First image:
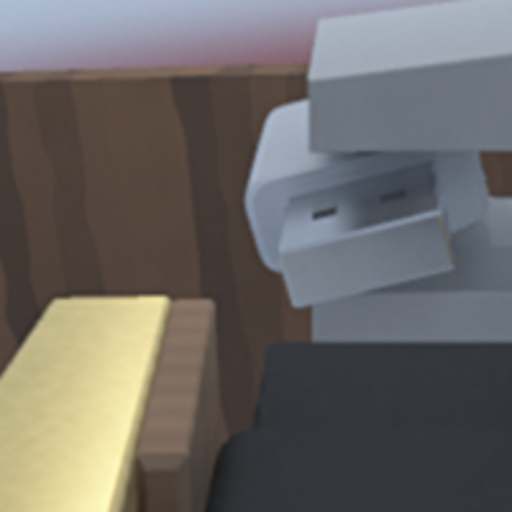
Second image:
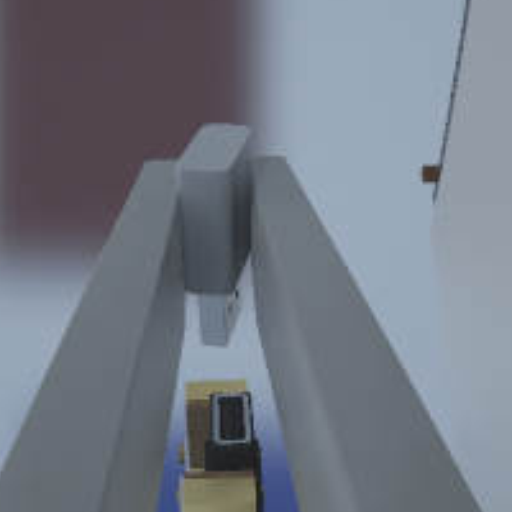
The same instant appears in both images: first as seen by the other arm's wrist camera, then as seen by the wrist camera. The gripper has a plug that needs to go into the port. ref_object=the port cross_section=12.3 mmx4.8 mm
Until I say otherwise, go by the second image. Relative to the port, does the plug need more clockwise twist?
No.
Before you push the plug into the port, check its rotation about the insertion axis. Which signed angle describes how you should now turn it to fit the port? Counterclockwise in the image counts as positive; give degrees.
+15°
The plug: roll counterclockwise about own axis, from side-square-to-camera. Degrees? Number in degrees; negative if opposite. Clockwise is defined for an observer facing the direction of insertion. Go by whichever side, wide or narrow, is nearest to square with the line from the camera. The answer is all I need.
-15
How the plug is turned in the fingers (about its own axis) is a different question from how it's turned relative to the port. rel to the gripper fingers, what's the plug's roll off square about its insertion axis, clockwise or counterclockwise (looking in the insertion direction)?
clockwise
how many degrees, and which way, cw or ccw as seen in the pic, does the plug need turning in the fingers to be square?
15° ccw
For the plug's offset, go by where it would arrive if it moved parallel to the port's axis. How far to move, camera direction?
2 mm toward the camera.
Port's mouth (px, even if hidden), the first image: x=400, y=403
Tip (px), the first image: x=366, y=261
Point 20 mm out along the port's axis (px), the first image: x=395, y=272
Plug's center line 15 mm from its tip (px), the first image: x=367, y=192
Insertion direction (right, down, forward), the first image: [-0.03, 0.19, -0.98]
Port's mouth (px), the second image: x=231, y=417
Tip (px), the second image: x=221, y=327
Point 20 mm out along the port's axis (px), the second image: x=229, y=329
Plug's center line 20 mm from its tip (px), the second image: x=218, y=224
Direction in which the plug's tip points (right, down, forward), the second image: [0.04, 0.90, 0.43]
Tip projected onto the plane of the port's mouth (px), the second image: x=224, y=410
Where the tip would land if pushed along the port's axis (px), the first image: x=364, y=383
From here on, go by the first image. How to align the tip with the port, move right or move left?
Right
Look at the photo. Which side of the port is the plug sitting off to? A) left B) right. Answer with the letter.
A
